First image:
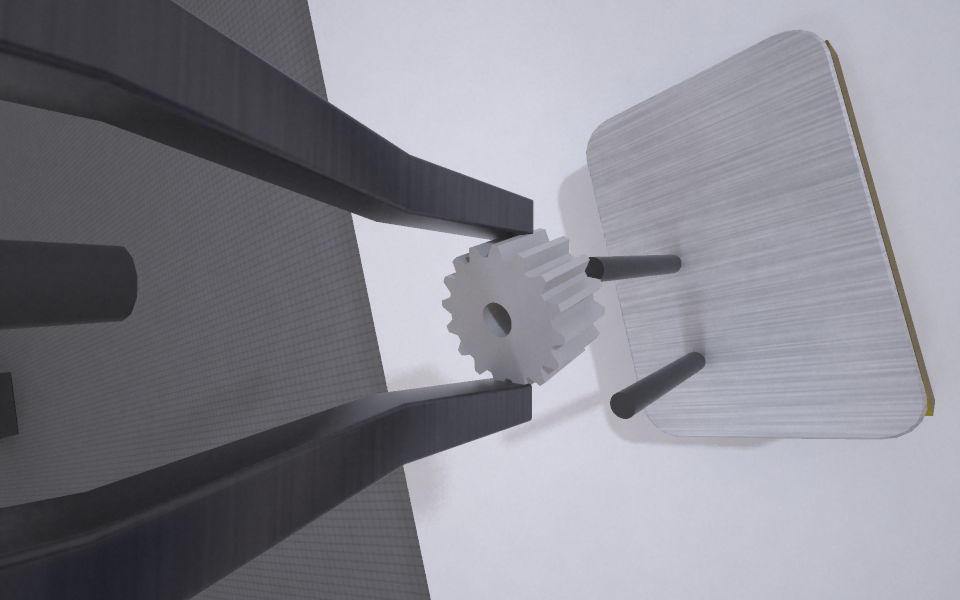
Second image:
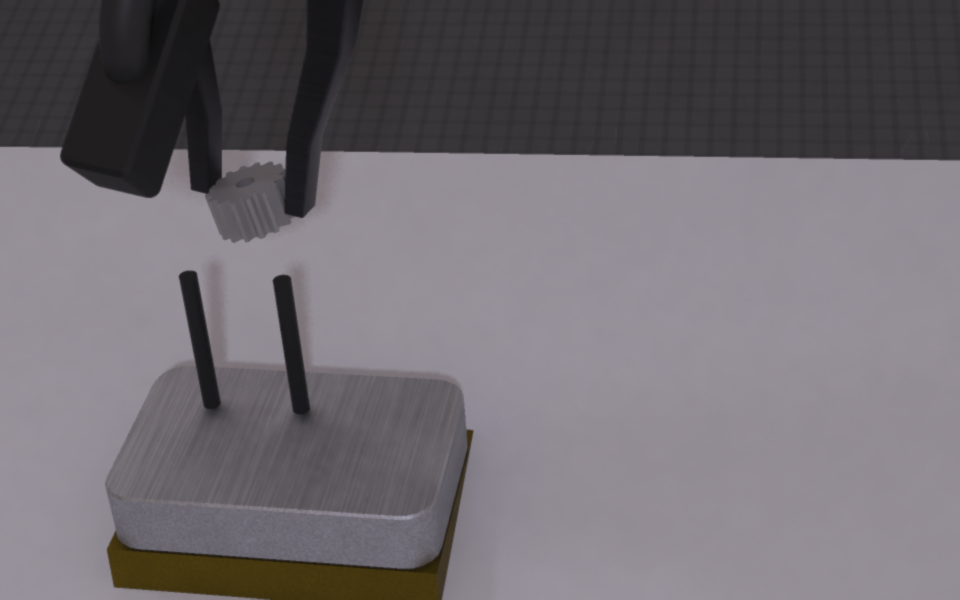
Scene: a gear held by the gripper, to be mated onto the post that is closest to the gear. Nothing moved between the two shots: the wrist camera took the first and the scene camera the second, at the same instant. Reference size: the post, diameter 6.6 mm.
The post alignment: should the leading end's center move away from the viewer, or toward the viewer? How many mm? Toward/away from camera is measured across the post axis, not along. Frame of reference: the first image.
0.8 mm away

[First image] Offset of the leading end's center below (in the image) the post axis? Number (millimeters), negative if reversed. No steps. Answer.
4.6

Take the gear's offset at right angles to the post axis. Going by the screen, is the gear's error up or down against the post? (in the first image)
The error is down on the screen.

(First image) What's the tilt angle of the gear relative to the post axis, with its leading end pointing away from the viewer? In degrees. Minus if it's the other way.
-1

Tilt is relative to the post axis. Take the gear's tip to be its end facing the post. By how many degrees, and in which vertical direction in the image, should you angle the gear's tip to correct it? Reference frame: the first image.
13° down
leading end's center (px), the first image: [541, 295]
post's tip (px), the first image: [591, 269]
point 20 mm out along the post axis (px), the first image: [547, 273]
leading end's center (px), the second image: [259, 220]
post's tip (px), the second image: [281, 279]
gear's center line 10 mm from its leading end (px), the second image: [250, 195]
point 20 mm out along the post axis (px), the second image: [274, 232]
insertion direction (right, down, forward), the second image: [0.06, 0.81, 0.58]
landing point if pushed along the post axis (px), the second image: [268, 279]
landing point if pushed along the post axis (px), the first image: [596, 287]

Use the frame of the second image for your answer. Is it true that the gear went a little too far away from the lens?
Yes

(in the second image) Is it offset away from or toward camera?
Away

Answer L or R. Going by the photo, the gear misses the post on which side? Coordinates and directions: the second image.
L

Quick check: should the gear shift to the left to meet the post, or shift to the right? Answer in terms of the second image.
It should shift to the right.
